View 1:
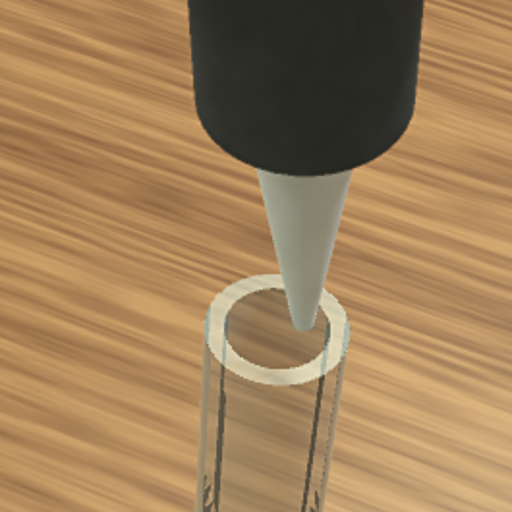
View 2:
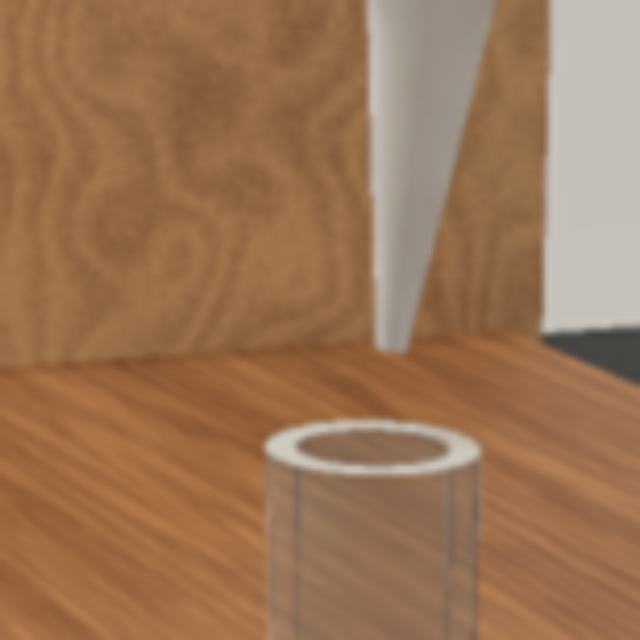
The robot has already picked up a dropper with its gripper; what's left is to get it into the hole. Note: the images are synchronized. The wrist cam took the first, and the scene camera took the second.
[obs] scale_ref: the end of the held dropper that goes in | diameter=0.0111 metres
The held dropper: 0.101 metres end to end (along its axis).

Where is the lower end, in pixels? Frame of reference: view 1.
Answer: [303, 322]
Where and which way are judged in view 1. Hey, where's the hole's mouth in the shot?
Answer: [277, 327]
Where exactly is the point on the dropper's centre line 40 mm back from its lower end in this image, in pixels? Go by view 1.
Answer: [305, 39]
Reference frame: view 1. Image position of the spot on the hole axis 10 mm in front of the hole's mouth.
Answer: [283, 265]
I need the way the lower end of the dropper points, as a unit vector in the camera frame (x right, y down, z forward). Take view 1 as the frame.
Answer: [-0.03, 0.64, 0.77]
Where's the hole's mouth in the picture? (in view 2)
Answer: [373, 447]
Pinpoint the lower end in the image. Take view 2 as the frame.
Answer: [391, 348]
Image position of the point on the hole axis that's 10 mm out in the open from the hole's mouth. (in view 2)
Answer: [373, 311]
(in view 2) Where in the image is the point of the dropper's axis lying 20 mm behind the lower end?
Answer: [422, 72]
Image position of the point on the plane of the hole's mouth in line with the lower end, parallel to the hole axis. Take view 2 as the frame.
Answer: [391, 431]
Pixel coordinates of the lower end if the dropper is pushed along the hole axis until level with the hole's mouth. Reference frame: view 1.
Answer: [298, 361]
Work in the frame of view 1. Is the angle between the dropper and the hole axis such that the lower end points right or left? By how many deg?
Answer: Right, 4 degrees
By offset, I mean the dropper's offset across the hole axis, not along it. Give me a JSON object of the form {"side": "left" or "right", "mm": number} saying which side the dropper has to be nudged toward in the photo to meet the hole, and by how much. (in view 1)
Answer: {"side": "left", "mm": 2.7}
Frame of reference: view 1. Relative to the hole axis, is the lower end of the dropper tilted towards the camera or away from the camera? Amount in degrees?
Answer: Away, 5 degrees
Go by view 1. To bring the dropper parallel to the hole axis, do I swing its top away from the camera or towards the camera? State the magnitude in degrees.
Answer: Away, 5 degrees
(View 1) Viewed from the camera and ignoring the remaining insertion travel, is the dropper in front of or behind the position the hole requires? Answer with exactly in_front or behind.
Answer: in_front
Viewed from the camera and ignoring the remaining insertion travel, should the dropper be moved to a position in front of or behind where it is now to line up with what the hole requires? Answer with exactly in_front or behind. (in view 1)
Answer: behind
